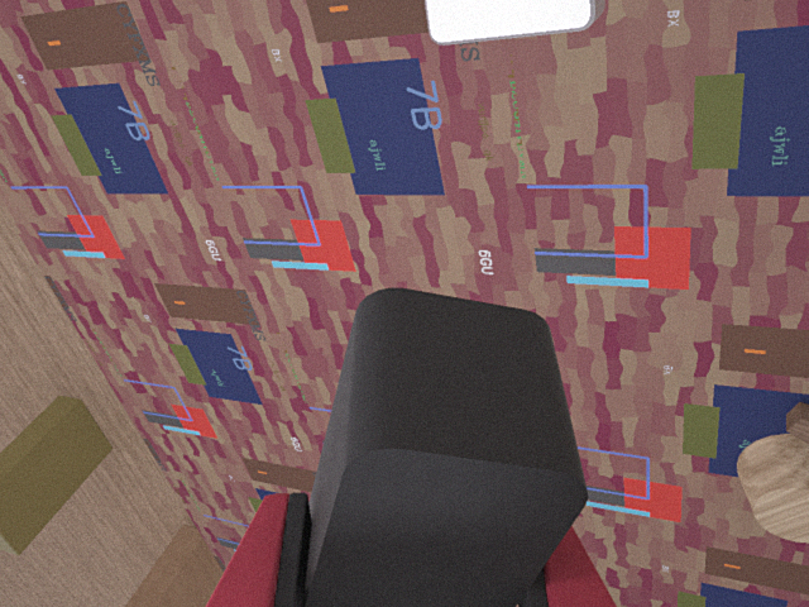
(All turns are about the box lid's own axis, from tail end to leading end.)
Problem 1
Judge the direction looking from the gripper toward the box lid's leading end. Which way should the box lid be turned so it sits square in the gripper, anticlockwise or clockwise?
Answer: Anticlockwise

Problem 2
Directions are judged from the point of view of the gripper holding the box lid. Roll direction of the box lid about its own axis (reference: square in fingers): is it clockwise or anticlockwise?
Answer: Clockwise

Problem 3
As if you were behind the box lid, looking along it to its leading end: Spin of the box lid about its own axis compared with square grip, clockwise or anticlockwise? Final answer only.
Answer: Clockwise
